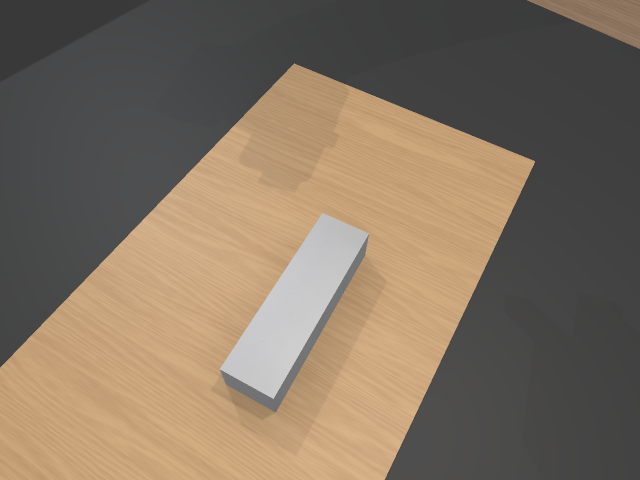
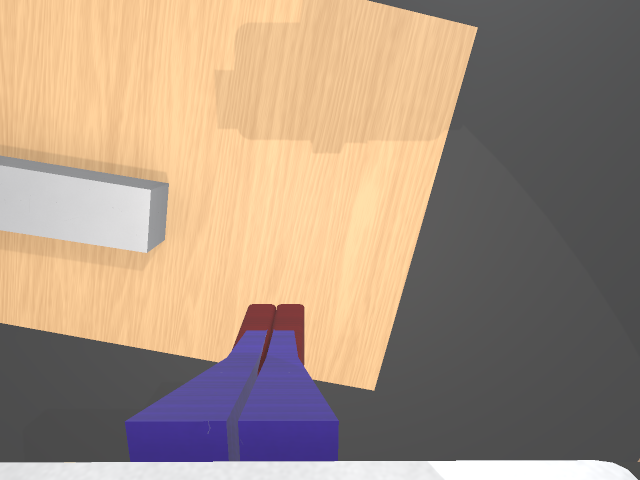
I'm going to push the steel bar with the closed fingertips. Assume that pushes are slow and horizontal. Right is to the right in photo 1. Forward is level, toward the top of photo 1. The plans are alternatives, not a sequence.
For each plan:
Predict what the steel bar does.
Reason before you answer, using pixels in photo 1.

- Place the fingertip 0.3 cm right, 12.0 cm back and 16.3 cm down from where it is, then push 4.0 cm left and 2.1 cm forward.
Center of mass: [300, 305]
Path: [383, 275] to [329, 250]
Looking along the push, its line passes 5.3 cm right of the center of mass.
Pushing on the right turns it counterclockwise.
Answer: It slides, and turns counterclockwise by about 20° (seen from above).

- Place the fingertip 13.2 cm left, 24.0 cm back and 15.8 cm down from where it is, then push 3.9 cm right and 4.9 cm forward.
Center of mass: [300, 305]
Path: [179, 439] to [249, 362]
The line of the push goes through the center of mass.
That leaves almost no lever to turn it.
Answer: It slides along with almost no turn.
